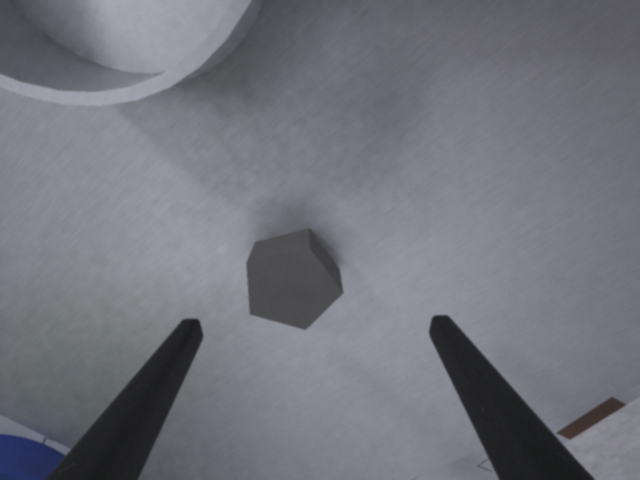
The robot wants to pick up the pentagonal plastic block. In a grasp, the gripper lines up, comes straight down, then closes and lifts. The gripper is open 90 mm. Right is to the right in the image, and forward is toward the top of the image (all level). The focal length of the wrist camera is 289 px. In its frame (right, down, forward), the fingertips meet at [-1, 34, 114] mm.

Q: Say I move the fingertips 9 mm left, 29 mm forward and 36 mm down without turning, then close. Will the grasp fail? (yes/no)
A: yes

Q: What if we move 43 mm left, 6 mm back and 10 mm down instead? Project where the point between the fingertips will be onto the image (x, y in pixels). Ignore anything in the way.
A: [217, 323]

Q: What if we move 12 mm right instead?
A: [346, 326]

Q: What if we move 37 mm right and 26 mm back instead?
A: [401, 371]
